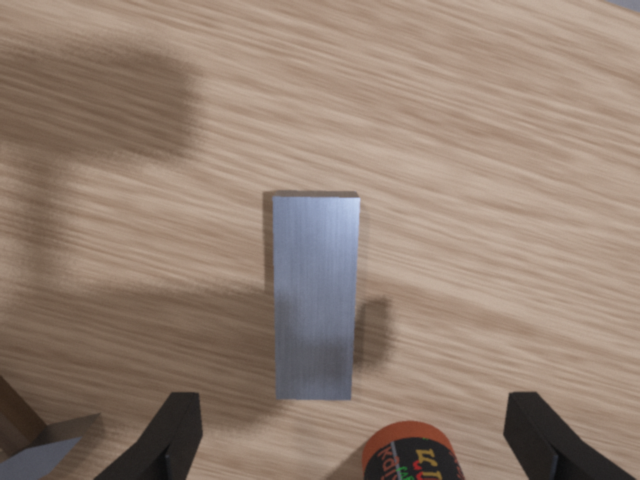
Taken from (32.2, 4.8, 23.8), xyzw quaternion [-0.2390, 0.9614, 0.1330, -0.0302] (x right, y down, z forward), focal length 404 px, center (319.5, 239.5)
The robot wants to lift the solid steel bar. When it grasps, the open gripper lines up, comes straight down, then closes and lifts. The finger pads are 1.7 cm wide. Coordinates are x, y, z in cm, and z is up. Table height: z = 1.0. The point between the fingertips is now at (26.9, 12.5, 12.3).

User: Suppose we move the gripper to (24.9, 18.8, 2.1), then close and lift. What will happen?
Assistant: It swings in the fingers, since they grip too far from its center of mass.

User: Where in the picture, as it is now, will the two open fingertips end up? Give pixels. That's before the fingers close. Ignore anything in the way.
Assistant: (237, 390) and (401, 390)

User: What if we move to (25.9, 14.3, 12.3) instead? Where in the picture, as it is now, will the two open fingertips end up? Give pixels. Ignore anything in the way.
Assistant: (208, 463) and (500, 464)

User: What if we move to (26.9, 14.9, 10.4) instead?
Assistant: (190, 426) and (448, 426)

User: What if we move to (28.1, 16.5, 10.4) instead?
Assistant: (147, 445) and (401, 445)

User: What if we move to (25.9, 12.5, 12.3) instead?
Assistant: (228, 425) and (529, 425)
